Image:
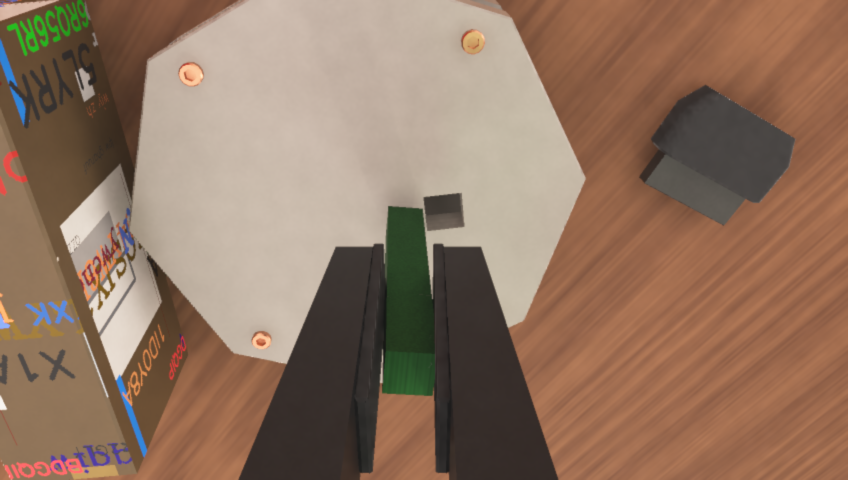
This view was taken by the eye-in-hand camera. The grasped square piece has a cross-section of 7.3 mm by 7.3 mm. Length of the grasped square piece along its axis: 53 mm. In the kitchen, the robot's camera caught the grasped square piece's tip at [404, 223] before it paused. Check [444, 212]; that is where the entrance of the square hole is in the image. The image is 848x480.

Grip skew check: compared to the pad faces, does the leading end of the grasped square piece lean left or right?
Left

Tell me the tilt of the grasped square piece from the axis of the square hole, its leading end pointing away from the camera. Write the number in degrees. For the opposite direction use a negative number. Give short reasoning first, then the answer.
Leading end at [404, 223]
50 mm back along its center line: [409, 361]
If it were straight, that would be at [410, 374]
The difference has a component of 12.2 px closer to the camera
At about 5.49 px/mm, that's 12.2 / 5.49 = 2.2 mm
Its tail end leans asin(2.2 / 50) = 3° that way, so its leading end points farther from the camera
Final answer: 3

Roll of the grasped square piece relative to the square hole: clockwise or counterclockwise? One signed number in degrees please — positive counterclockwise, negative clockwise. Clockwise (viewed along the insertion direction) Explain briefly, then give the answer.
Across its leading end, its midline runs from [386, 221] to [421, 224]
Matched to the square hole, that would run from [386, 225] to [421, 221]
So it's rolled about 12° clockwise
Final answer: -12

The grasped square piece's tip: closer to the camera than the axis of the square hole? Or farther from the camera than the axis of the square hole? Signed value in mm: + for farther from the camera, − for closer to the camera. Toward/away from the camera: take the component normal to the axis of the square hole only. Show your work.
Leading end at [404, 223], square hole at [444, 212]
Gap along the axis ≈ 2.7 mm
Pushed straight in, it lands at [403, 217]
Its miss has a component of 1.0 px farther from the camera
Scale that way ≈ 4.2 px/mm
Offset = 1.0 / 4.2 = 0.2 mm
Final answer: 0.2

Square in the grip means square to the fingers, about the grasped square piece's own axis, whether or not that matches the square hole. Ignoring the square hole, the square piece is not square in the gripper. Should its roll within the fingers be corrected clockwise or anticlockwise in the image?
Anticlockwise

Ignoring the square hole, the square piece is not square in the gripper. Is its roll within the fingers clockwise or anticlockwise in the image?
Clockwise

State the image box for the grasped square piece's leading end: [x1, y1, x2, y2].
[385, 205, 422, 239]

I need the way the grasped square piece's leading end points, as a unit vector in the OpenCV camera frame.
[-0.04, -0.42, 0.90]
